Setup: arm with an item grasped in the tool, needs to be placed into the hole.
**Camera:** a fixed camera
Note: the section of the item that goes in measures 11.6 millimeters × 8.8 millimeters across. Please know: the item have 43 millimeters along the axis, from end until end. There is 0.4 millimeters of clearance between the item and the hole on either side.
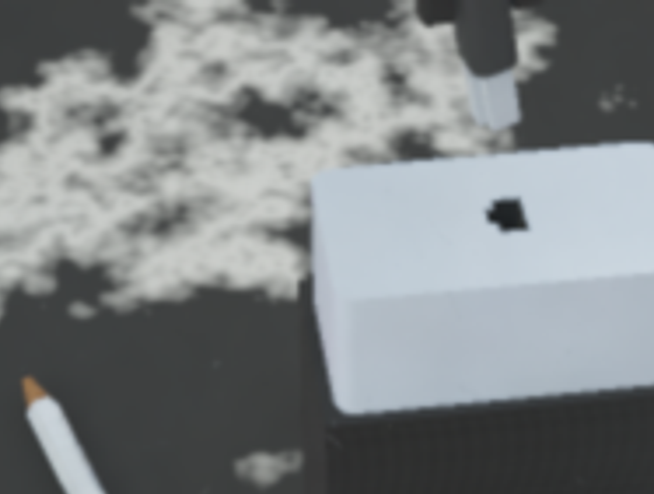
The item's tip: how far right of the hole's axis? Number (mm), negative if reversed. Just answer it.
-4.4

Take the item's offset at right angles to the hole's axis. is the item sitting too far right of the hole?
no

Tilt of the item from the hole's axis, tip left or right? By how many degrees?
Right, 11°

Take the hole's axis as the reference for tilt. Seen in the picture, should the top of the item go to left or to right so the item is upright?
right

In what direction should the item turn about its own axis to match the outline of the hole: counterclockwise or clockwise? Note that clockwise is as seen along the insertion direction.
Clockwise

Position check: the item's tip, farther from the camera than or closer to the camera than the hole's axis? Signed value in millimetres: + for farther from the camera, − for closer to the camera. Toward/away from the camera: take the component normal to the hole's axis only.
2.1

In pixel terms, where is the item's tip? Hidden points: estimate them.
[497, 112]

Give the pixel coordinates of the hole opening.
[510, 214]

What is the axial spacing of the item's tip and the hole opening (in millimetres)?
26.8 mm

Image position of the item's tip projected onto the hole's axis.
[516, 119]

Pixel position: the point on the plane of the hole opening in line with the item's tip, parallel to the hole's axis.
[492, 208]

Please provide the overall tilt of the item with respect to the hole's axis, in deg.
11°
